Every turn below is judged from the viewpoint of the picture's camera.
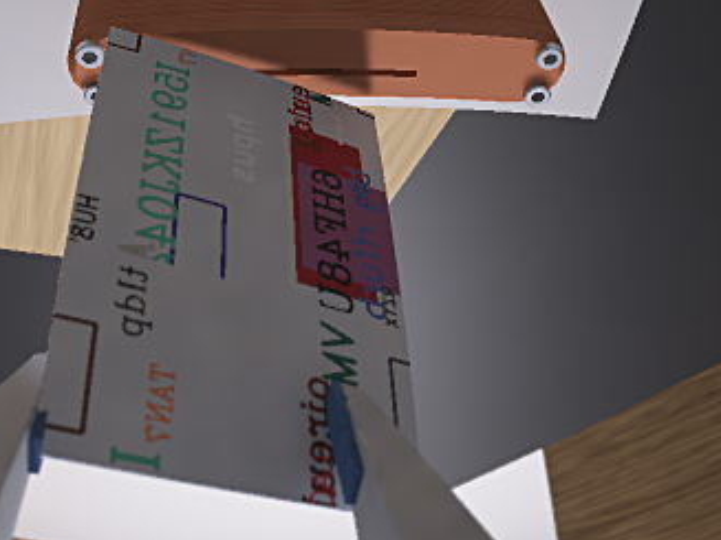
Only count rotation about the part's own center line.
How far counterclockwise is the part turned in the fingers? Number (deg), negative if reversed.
-15
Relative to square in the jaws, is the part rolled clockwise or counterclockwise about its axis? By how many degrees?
15° clockwise
